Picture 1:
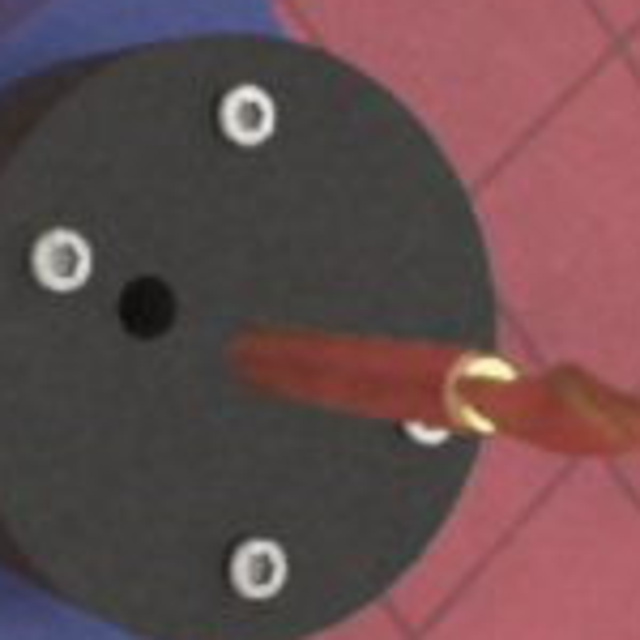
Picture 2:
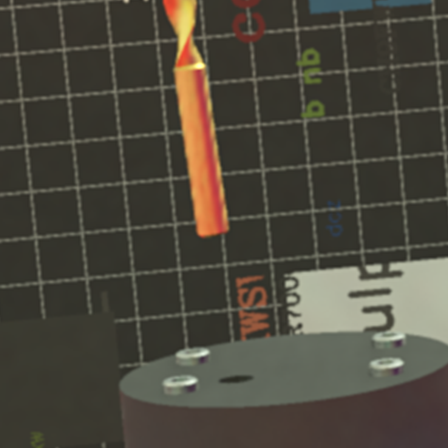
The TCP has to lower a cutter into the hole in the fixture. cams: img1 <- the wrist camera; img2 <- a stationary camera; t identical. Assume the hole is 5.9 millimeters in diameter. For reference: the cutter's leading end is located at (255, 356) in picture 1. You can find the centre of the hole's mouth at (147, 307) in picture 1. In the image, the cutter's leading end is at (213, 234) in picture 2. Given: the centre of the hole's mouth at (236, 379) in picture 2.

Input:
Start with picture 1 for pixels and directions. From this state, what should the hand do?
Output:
Swing the cutter's rear end 3.7° away from the camera, pivoting on its leading end. Shift the cutter 2.6 mm up in the image and 4.1 mm away from the camera. Then slide it straight in.
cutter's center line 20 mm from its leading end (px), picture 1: (411, 382)
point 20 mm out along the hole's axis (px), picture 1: (271, 323)
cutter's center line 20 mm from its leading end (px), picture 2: (195, 111)
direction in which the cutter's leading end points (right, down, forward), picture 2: [0.12, 0.98, 0.16]
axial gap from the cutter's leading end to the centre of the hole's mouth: 24.9 mm
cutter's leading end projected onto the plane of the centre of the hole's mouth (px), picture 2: (227, 386)
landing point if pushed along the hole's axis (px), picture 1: (101, 331)
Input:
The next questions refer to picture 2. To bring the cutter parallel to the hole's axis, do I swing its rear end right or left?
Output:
right
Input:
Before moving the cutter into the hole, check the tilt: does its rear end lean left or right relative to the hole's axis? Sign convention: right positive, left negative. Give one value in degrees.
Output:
-2.8
